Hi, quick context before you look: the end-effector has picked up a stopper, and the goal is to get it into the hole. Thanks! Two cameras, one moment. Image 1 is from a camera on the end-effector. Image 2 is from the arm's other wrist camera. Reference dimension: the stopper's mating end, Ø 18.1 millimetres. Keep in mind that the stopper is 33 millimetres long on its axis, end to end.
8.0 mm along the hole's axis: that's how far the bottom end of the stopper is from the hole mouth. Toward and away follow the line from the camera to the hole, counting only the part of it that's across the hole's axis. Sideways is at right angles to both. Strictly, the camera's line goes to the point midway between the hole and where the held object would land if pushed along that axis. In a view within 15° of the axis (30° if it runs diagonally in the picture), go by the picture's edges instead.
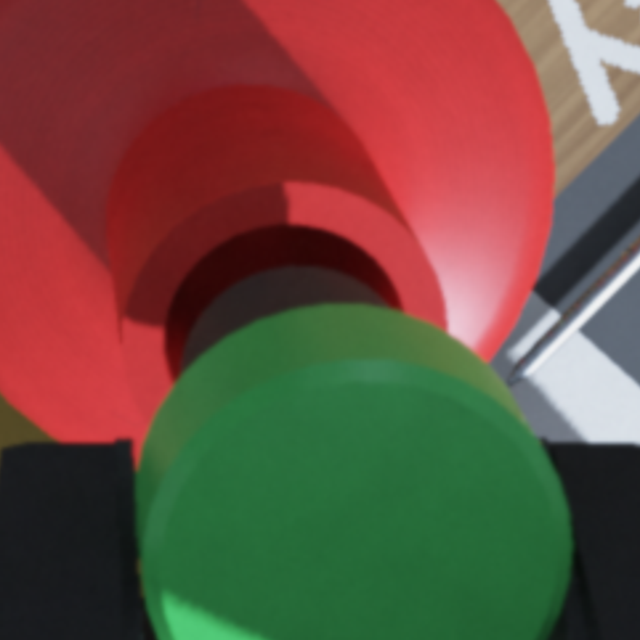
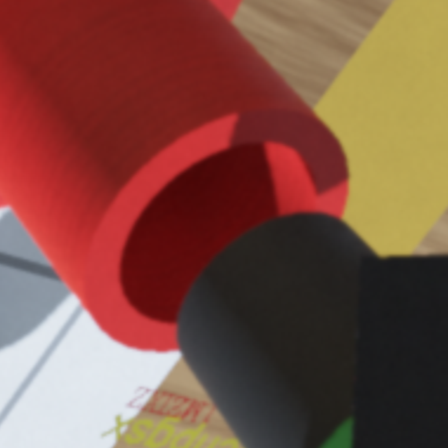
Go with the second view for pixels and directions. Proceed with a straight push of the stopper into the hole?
Yes. It's lined up and straight, so guide it straight in.
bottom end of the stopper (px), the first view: (296, 376)
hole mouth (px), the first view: (284, 340)
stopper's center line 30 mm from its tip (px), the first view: (351, 545)
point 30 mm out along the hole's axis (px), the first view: (335, 493)
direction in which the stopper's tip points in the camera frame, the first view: [0.00, -0.32, 0.95]
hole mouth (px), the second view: (219, 235)
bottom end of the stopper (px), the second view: (269, 296)
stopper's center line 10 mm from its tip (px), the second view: (337, 379)
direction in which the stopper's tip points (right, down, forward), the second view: [-0.47, -0.62, 0.63]
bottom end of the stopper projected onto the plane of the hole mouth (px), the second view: (218, 235)
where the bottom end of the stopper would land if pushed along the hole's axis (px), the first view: (284, 340)
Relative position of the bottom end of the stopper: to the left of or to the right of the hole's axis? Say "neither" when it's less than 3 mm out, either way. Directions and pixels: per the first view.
neither
